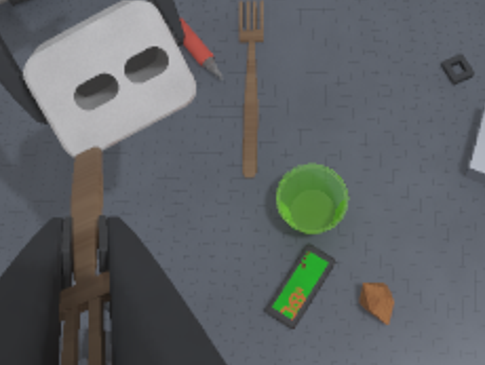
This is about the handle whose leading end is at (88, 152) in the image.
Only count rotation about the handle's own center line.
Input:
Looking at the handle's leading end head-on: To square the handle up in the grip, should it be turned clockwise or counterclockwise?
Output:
counterclockwise
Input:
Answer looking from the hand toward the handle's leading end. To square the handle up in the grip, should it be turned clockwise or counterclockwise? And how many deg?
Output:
24 degrees clockwise
